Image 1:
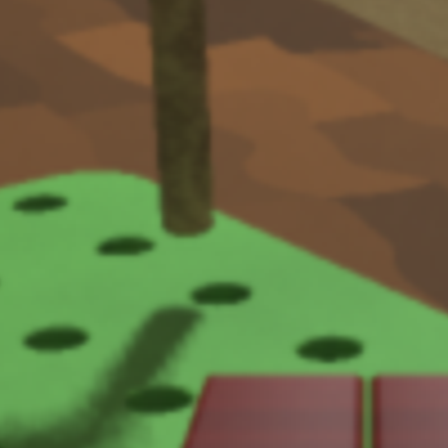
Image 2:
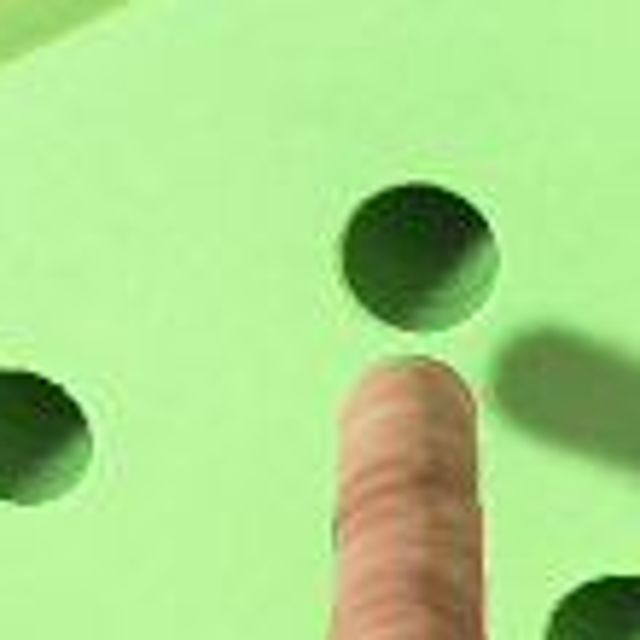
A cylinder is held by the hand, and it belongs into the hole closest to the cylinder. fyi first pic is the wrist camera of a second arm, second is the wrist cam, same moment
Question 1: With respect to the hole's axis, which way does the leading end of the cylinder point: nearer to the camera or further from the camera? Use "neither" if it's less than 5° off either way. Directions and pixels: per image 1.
further
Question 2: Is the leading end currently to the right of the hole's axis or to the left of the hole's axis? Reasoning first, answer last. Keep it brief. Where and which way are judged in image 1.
Leading end at [187, 227], hole at [220, 293]
Gap along the axis ≈ 11.1 mm
Pushed straight in, it lands at [191, 296]
Its miss has a component of 29.3 px to the left
Scale that way ≈ 6.62 px/mm
Offset = 29.3 / 6.62 = 4.4 mm
Answer: left
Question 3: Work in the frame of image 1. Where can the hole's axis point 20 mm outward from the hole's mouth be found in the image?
[214, 167]
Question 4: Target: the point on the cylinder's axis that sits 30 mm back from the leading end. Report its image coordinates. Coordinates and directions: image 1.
[178, 37]
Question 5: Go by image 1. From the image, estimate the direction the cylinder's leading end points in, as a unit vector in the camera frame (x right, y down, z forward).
[0.01, 0.89, 0.45]
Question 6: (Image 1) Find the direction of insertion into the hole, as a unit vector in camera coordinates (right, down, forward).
[0.02, 0.94, 0.35]
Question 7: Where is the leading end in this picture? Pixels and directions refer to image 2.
[407, 414]
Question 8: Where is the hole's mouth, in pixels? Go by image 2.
[419, 262]
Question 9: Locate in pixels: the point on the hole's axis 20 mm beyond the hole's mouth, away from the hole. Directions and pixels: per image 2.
[381, 410]
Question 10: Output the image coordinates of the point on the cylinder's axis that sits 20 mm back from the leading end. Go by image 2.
[407, 587]
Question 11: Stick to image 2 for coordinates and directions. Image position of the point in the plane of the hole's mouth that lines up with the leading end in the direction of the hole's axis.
[426, 333]
